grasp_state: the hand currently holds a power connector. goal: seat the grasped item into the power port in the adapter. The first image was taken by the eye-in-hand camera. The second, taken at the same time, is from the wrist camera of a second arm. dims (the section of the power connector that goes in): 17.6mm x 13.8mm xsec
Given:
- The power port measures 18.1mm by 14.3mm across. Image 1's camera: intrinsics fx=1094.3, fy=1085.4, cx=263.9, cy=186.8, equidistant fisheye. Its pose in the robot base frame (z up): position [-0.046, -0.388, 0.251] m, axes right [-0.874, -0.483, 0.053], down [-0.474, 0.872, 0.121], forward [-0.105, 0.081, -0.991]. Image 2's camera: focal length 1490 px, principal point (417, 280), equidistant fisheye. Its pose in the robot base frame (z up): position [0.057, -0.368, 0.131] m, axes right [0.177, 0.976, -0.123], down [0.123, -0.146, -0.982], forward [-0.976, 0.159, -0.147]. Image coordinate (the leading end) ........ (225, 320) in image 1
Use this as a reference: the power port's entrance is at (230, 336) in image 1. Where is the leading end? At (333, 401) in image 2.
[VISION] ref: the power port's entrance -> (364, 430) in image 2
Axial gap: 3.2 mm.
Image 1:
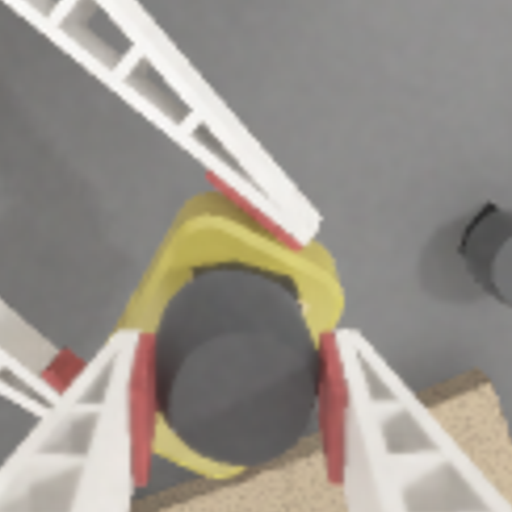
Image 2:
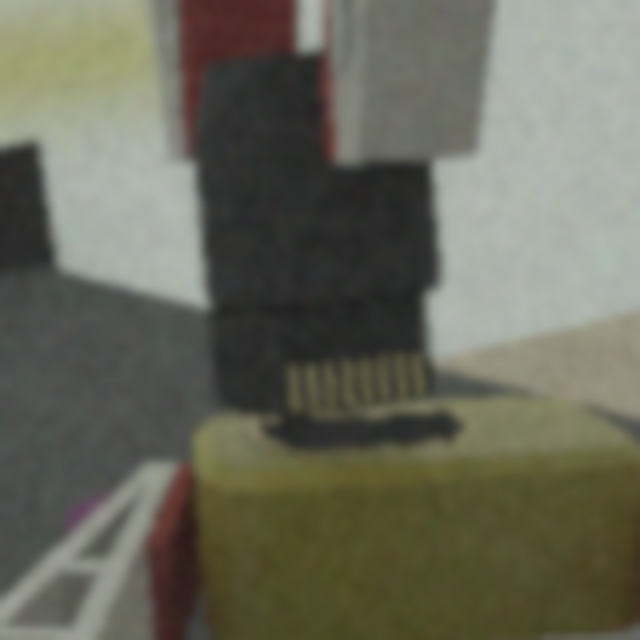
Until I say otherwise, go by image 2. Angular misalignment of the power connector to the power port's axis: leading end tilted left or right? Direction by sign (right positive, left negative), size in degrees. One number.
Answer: 3

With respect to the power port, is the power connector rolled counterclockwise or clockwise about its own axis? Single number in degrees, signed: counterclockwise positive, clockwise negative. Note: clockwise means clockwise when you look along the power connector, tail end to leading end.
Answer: 11

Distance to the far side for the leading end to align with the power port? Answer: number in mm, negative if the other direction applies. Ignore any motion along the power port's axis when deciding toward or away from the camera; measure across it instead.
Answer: 2.5

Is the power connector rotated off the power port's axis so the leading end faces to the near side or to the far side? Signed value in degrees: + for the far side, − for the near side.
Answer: -3

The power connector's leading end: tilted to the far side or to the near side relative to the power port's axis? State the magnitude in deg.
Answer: near side, 3°
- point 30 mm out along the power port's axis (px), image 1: (228, 425)
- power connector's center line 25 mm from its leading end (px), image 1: (239, 388)
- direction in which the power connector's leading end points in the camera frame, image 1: [-0.10, -0.21, 0.97]
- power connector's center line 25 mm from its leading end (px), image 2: (307, 107)
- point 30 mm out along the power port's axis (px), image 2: (354, 84)
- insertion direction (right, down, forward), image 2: [0.02, 0.99, 0.11]
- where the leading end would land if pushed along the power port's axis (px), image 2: (335, 437)
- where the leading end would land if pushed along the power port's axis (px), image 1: (226, 312)

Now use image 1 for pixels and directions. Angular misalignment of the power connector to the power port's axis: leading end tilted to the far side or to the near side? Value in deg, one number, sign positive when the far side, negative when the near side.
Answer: 1
